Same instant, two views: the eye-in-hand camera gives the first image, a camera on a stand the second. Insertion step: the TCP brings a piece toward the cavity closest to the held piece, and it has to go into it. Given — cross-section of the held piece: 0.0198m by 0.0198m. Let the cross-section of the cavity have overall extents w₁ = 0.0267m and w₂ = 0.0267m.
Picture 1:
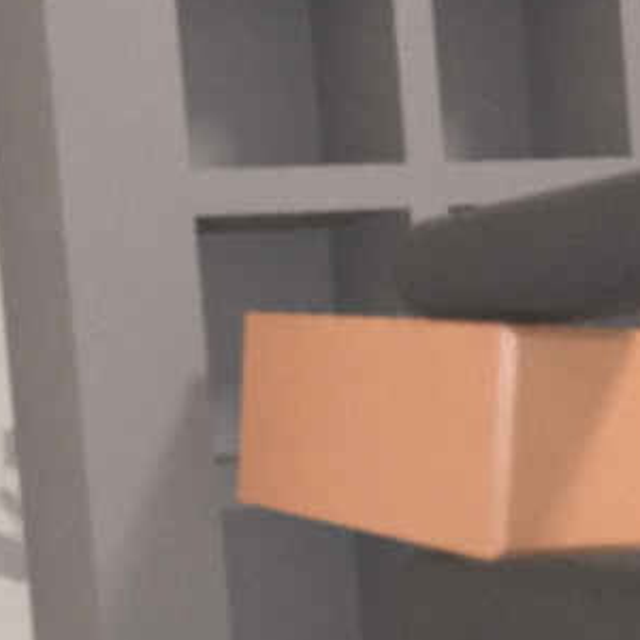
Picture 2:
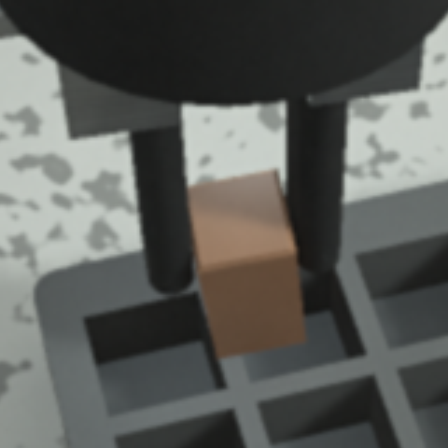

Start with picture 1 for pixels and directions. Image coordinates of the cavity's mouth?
(316, 332)
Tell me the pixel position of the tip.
(315, 406)
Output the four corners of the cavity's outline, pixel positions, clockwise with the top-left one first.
(193, 216), (410, 207), (429, 440), (215, 464)
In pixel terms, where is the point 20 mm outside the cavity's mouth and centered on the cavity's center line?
(404, 320)
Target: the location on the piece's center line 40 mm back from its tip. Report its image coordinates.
(563, 439)
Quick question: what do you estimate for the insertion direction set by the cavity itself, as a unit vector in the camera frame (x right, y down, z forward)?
[-0.43, 0.00, 0.90]
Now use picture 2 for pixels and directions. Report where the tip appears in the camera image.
(254, 312)
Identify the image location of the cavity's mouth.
(292, 320)
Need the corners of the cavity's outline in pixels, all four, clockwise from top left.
(219, 285), (332, 259), (367, 355), (250, 383)
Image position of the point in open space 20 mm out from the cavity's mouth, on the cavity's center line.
(293, 268)
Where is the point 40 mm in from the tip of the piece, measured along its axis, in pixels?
(239, 226)
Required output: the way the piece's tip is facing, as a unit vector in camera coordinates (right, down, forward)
[0.09, 0.38, 0.92]
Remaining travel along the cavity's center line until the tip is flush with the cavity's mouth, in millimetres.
2.9 mm
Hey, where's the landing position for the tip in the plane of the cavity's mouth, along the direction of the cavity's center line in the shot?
(254, 319)
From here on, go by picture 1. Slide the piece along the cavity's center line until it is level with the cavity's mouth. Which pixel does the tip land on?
(303, 406)
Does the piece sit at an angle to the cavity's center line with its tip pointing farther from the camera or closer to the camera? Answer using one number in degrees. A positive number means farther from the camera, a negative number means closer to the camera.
-7
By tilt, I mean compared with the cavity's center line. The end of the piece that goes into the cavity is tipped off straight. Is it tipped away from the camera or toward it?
toward
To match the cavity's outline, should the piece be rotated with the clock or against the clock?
against
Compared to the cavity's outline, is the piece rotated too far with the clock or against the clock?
with
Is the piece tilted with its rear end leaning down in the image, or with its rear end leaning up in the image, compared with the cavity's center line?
Down
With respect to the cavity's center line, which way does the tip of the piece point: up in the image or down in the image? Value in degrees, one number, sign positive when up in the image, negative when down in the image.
6
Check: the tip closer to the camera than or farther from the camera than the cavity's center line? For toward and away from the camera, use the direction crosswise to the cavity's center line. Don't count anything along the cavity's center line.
Closer
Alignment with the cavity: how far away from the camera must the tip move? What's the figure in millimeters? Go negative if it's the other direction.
2.3
